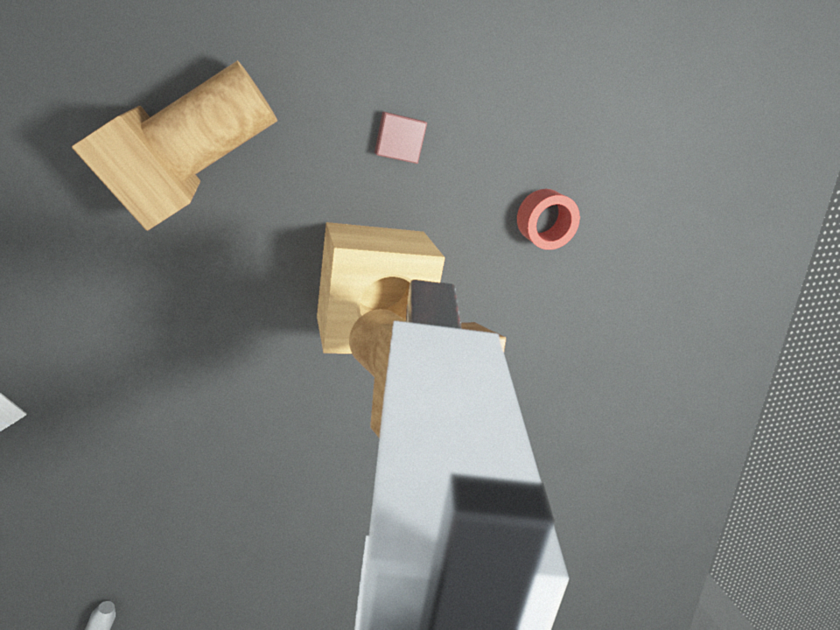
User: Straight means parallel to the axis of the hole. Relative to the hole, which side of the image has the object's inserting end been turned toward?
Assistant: Left
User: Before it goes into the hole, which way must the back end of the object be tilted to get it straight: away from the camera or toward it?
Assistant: The back end must be tilted 6° away from the camera.
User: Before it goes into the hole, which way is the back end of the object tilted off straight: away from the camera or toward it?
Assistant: The back end is tilted 6° toward the camera.
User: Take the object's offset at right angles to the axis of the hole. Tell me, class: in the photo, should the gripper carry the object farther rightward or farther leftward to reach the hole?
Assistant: It should carry it farther rightward.
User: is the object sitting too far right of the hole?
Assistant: no
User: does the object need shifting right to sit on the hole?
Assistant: yes
